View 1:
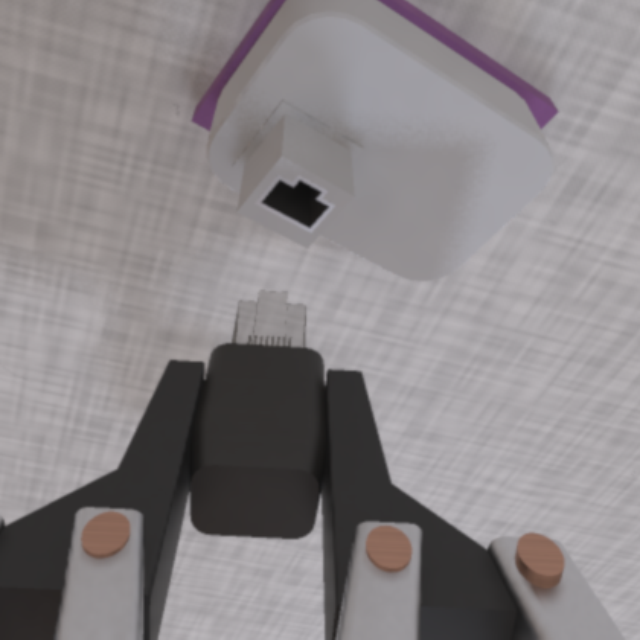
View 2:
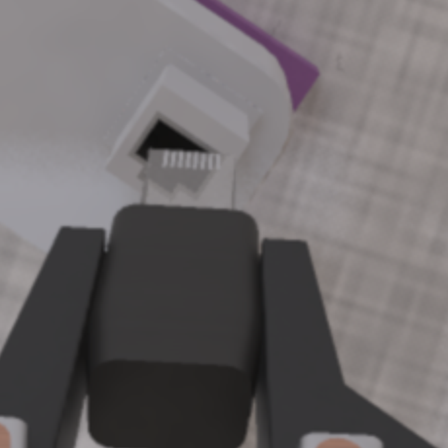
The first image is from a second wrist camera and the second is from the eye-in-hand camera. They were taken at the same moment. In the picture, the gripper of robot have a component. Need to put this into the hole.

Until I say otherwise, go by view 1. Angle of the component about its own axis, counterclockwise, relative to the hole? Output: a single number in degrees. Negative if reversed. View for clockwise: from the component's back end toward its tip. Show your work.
Across its tip, its midline runs from [238, 316] to [304, 320]
Matched to the hole, that would run from [243, 301] to [299, 334]
So it's rolled about 30° counterclockwise
Final answer: 30

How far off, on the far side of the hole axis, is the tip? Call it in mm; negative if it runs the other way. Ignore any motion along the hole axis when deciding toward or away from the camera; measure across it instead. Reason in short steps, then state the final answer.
View 1: tip at [271, 318], hole at [295, 204]
View 2: tip at [191, 172], hole at [176, 155]
Let g be the gap along the axis, d the offset away from view 1's camera, and s the offset to the right in view 1
s ≈ -3.2 mm
In view 1 it looks 19.7 mm out along the axis: 0.63 g + 0.77 d + 0.01 s = 19.7
In view 2 it looks 1.7 mm out along the axis: 0.32 g - 0.94 d + 0.13 s = 1.7
Solving: g = 24.1 mm, d = 5.9 mm
Final answer: 5.9

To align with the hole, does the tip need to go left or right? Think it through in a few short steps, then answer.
Tip at [271, 318], hole at [295, 204]
Gap along the axis ≈ 23.9 mm
Pushed straight in, it lands at [278, 226]
Its miss has a component of 15.6 px left
Scale that way ≈ 4.89 px/mm
Offset = 15.6 / 4.89 = 3.2 mm
Final answer: Right

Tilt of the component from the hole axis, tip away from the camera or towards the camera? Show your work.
If it were straight, the component would be seen about 49° from end-on
It's seen about 34° from end-on
Its back end leans 49 - 34 = 15° towards the camera, so its tip points away from the camera
Final answer: Away

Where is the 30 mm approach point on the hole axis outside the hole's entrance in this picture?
[290, 323]

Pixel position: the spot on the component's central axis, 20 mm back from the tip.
[263, 400]

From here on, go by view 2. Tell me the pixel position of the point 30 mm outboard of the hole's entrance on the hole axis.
[161, 233]

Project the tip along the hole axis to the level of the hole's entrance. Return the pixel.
[198, 121]

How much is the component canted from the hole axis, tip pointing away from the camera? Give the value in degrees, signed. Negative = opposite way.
-14
